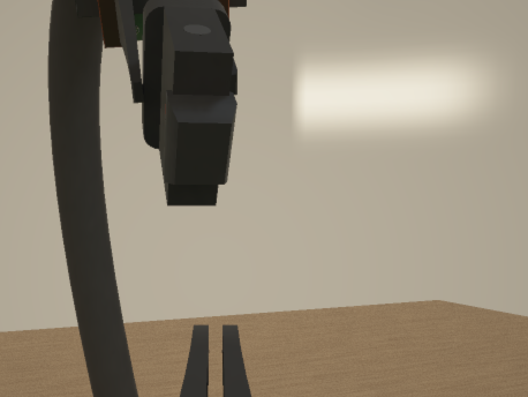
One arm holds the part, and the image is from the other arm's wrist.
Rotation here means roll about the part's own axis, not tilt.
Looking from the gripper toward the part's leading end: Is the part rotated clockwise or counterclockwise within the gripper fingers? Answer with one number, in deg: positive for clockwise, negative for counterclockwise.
-7

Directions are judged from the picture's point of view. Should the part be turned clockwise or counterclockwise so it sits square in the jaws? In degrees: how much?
counterclockwise, 7°
